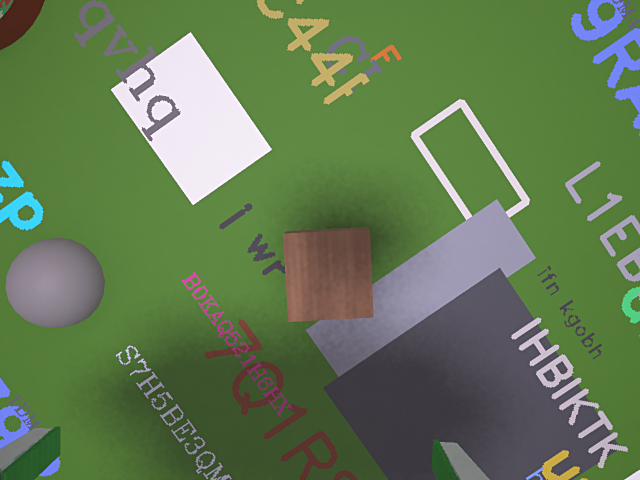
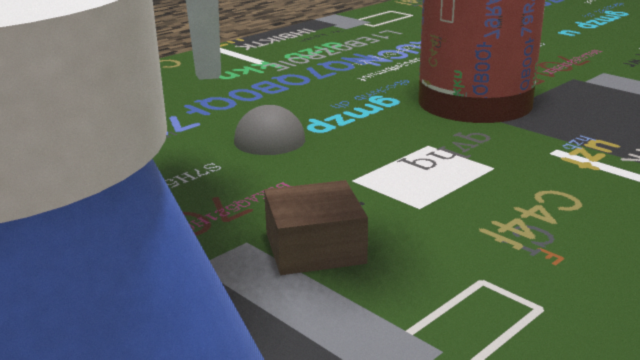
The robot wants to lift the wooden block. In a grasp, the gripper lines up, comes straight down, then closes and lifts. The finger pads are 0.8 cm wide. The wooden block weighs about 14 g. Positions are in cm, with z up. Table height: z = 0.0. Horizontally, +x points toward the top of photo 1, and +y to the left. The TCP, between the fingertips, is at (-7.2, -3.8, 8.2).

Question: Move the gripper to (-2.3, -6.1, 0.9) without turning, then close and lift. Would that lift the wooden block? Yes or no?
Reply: Yes
